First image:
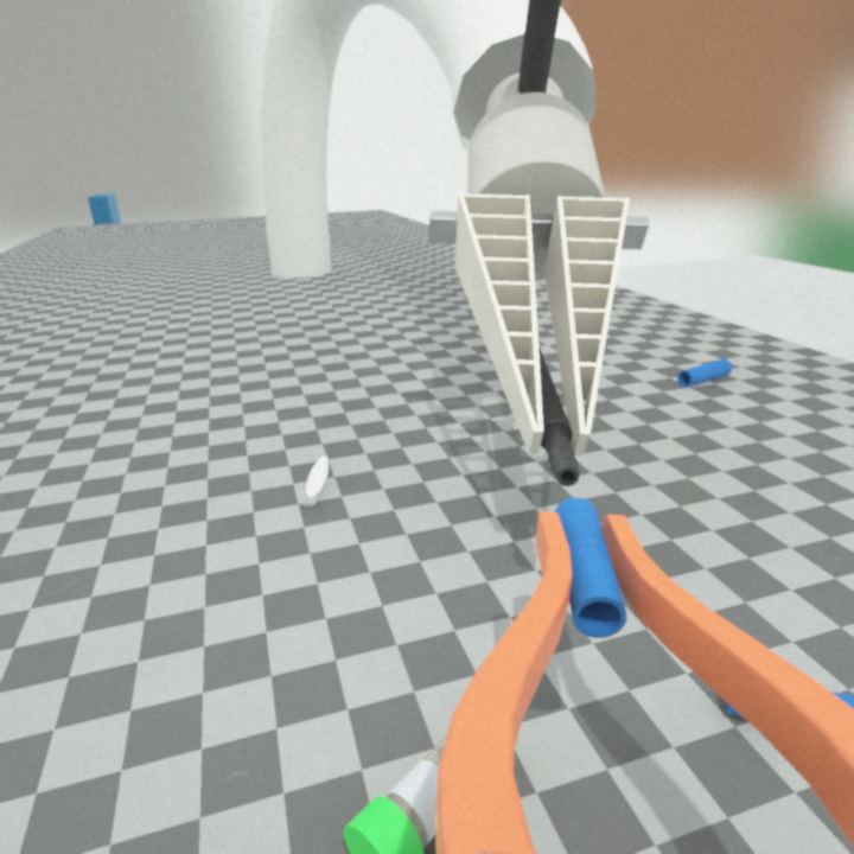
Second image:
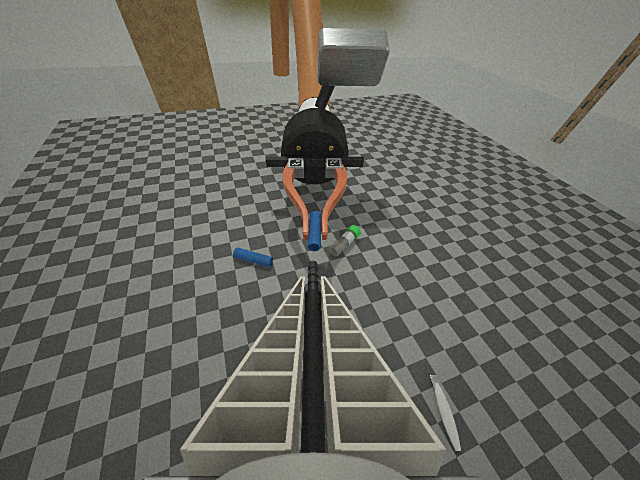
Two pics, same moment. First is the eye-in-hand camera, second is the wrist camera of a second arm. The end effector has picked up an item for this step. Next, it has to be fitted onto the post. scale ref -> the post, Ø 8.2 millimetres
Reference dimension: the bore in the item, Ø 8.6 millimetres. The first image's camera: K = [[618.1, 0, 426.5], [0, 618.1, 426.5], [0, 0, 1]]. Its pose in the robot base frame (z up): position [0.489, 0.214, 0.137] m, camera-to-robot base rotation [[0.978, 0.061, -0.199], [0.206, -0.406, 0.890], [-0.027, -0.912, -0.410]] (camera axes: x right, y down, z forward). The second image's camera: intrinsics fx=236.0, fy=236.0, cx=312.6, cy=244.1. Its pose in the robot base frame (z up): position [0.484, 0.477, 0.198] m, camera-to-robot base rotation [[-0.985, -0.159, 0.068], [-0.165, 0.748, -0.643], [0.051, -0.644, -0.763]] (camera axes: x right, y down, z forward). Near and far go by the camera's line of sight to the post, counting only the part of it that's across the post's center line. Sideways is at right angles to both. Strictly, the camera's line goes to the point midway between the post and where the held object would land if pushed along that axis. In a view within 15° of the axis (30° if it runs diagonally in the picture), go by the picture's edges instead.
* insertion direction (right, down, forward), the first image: [0.04, -0.43, 0.90]
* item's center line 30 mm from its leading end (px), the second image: (315,221)
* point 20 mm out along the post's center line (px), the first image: (581,516)
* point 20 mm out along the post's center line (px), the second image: (313,243)
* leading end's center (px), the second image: (314,247)
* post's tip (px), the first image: (568,477)
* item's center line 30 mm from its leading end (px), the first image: (593,590)
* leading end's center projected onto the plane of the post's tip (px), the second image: (314,264)
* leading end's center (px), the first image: (575,514)
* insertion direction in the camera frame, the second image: [0.00, 0.75, -0.66]
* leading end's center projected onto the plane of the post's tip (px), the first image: (564,481)
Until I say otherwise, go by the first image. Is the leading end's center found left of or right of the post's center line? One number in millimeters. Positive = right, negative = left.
-1.3
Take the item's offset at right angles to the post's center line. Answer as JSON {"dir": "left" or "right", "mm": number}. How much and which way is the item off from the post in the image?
{"dir": "left", "mm": 1.3}
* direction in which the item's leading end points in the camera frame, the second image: [-0.05, 0.76, -0.65]
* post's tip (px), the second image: (313,263)
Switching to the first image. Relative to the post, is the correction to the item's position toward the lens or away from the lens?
Toward the lens
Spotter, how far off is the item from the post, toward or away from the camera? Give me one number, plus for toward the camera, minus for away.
-1.1 mm
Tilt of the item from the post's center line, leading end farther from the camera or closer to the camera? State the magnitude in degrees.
farther, 2 deg
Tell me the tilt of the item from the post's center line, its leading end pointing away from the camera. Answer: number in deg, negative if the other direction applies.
+2
